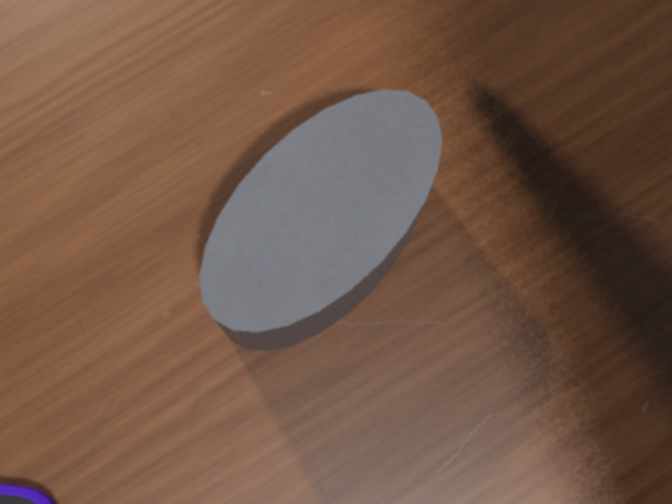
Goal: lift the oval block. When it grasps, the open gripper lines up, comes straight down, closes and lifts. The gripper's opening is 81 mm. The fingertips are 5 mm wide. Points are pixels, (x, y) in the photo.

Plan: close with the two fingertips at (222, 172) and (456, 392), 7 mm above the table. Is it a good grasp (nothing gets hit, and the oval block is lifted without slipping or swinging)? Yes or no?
Yes
